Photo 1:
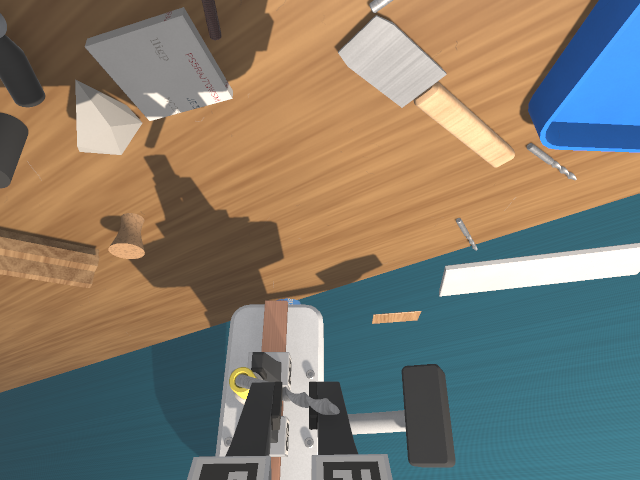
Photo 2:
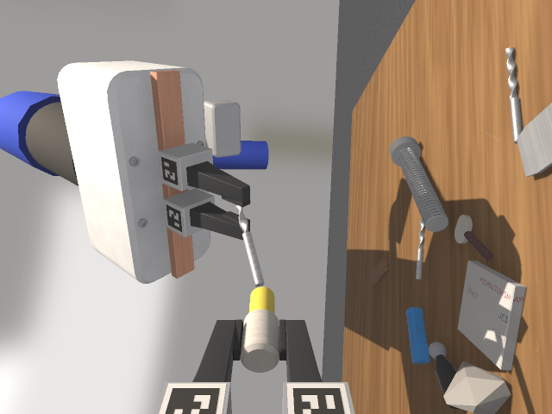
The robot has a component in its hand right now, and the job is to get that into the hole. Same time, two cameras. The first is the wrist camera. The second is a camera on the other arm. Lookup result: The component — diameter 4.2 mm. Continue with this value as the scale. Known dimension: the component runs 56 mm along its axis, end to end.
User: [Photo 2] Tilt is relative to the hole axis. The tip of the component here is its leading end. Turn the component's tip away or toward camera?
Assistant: toward
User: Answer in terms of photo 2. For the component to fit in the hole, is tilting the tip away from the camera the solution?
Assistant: No
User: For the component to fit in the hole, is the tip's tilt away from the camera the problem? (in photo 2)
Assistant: Yes
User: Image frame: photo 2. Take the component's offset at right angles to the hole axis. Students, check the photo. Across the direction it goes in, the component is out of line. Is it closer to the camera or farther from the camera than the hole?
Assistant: Closer
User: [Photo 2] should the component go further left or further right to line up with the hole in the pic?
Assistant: further right
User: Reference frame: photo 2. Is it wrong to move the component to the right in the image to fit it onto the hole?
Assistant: No
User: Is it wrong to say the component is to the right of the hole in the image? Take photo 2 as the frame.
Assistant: Yes
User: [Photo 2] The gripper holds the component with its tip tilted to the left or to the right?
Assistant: The tip is tilted to the right.
